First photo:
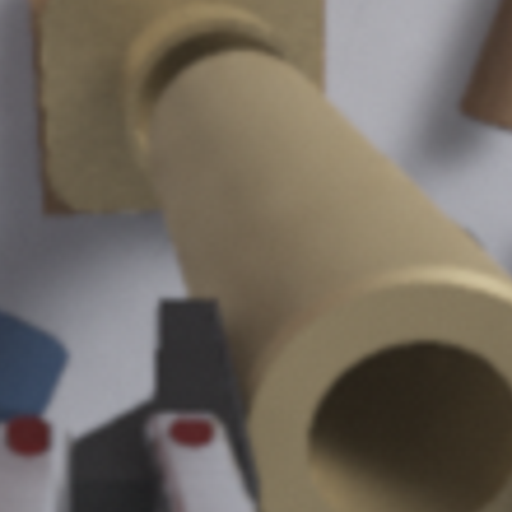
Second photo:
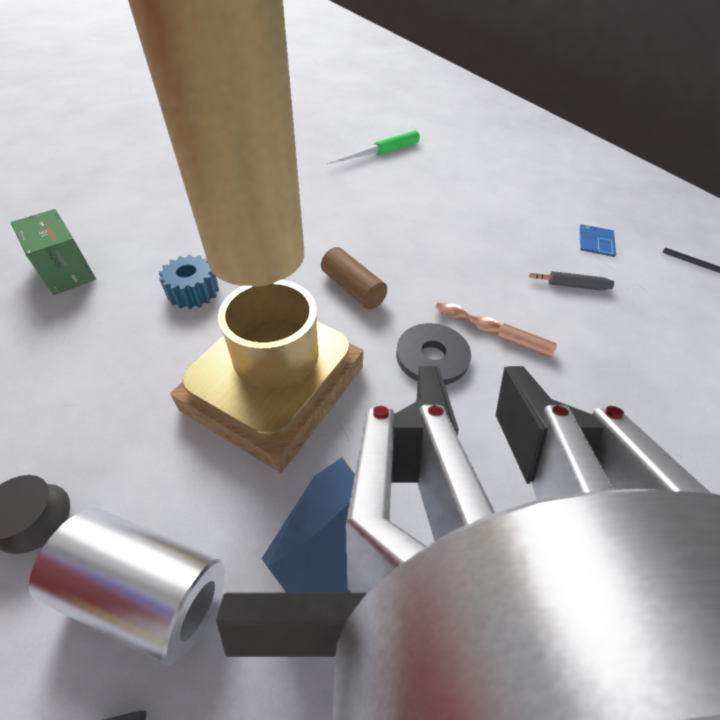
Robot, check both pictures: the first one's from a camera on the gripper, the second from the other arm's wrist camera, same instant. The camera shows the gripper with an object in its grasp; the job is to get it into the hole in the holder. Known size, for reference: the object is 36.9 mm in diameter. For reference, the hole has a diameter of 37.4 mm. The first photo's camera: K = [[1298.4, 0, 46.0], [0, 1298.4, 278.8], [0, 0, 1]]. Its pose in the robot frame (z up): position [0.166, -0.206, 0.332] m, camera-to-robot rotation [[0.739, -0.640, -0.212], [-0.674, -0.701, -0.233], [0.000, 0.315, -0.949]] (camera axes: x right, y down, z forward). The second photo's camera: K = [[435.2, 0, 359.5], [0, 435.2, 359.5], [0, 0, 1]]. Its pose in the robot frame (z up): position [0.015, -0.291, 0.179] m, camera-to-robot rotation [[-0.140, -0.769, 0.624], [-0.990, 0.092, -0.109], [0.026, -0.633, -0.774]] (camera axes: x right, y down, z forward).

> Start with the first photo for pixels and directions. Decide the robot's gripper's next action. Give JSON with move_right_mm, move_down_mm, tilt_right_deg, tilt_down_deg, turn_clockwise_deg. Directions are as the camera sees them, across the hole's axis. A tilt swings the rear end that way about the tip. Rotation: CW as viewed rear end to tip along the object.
{"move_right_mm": 0.0, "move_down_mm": 0.1, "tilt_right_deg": 0, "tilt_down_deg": 0, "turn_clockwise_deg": 0}
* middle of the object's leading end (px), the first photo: (237, 142)
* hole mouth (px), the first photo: (219, 113)
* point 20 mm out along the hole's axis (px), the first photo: (231, 132)
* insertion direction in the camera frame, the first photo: [0.00, -0.31, 0.95]
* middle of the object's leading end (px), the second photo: (256, 254)
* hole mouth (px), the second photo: (267, 311)
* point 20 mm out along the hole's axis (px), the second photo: (261, 275)
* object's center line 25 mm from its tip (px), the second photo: (245, 195)
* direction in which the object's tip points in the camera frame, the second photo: [-0.03, 0.62, 0.78]
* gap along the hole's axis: 31 mm
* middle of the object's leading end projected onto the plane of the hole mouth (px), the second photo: (267, 311)
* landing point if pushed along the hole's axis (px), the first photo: (218, 113)
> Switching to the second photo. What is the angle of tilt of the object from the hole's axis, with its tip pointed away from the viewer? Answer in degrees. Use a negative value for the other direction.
1
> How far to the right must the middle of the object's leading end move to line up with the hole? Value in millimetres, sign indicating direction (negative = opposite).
0
